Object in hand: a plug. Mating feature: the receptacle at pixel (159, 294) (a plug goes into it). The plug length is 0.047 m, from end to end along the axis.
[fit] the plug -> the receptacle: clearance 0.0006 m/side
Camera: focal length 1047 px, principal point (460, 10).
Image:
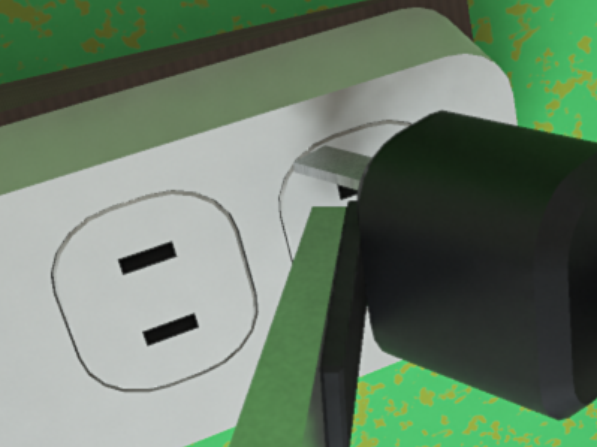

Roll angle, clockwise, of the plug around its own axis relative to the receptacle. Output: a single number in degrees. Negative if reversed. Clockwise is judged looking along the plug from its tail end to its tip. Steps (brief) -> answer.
Across its tip, its midline runs from (307, 153) to (318, 244)
Matched to the receptacle, that would run from (302, 156) to (323, 240)
So it's rolled about 8° clockwise
So: 8

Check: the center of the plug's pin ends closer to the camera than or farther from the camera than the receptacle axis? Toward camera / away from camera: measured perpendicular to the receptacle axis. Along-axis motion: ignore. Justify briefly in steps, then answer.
Tip at (313, 199), receptacle at (159, 294)
Gap along the axis ≈ 3.7 mm
Pushed straight in, it lands at (306, 186)
Its miss has a component of 46.4 px closer to the camera
Scale that way ≈ 5.92 px/mm
Offset = 46.4 / 5.92 = 7.8 mm
So: closer

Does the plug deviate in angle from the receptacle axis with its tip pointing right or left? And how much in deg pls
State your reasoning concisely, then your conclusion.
Tip at (313, 199)
30 mm back along its center line: (488, 251)
If it were straight, that would be at (377, 324)
The difference has a component of 135.6 px right
At about 8.28 px/mm, that's 135.6 / 8.28 = 16.4 mm
Its tail end leans asin(16.4 / 30) = 33° that way, so its tip points left
So: 33 deg left

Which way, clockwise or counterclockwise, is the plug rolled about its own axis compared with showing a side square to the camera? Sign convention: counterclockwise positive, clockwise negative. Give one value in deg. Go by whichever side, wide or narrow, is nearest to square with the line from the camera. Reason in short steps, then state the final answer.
Across its tip, its midline runs from (307, 153) to (318, 244)
Square to the camera, that would run from (328, 150) to (297, 248)
So it's rolled about 35° counterclockwise
So: 35
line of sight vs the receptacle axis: 35 deg
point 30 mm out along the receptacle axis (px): (191, 440)
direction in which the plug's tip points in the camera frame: [-0.81, -0.11, 0.58]
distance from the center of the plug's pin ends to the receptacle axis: 25.2 mm
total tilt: 33 deg
